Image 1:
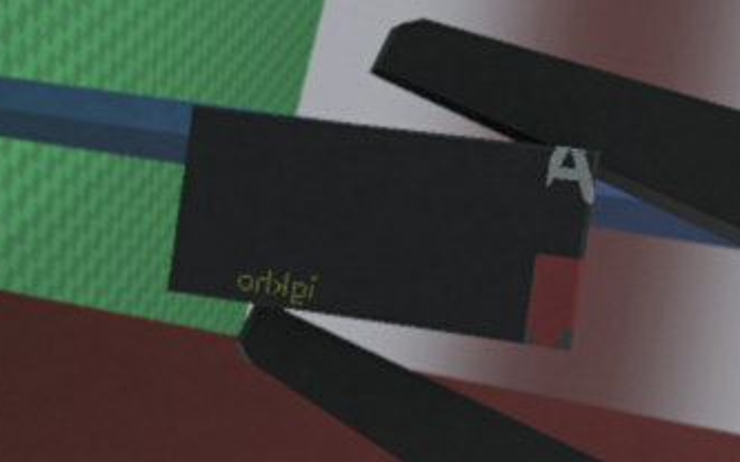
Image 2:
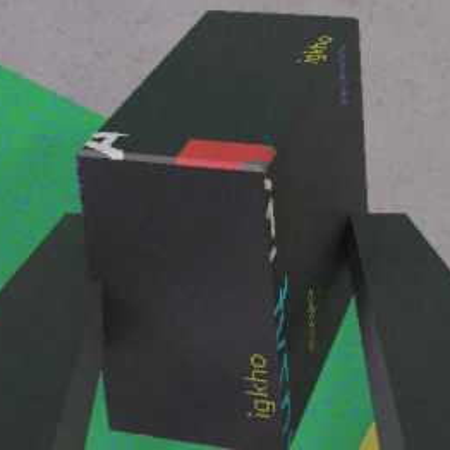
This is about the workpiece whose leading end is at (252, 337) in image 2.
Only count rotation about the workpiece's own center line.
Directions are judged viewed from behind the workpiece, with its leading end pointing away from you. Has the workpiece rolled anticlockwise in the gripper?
no
